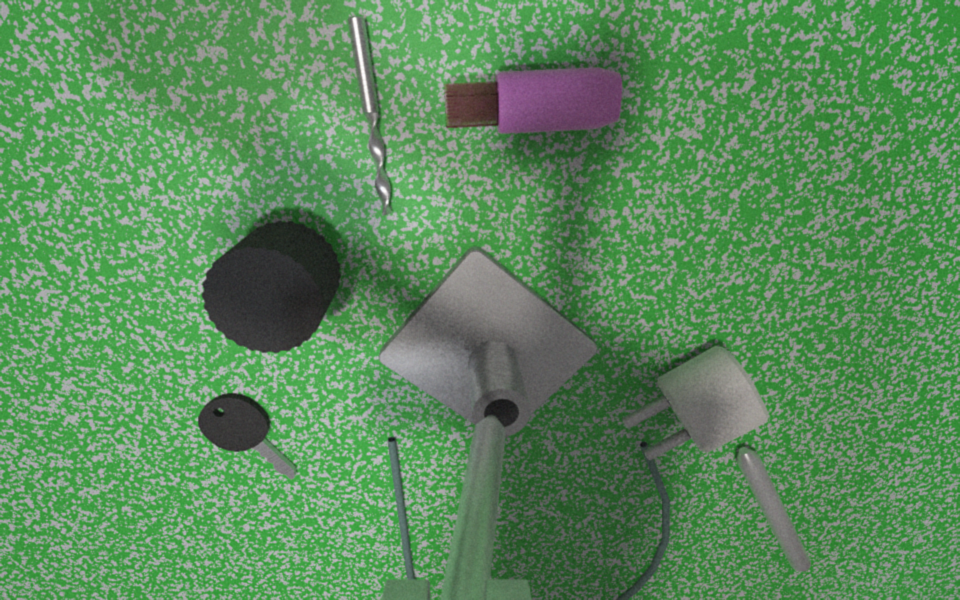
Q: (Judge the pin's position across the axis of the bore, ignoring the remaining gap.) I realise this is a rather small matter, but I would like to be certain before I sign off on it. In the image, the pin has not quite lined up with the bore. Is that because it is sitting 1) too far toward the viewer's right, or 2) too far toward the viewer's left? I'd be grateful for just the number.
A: 2
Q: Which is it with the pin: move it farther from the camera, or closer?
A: Move it farther from the camera, 2 mm.
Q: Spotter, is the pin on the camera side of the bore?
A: Yes
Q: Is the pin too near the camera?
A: Yes
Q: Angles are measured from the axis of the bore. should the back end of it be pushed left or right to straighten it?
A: right
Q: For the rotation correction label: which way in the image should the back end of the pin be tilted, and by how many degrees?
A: Right, 10°
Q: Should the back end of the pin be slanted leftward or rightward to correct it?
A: It should be slanted rightward.
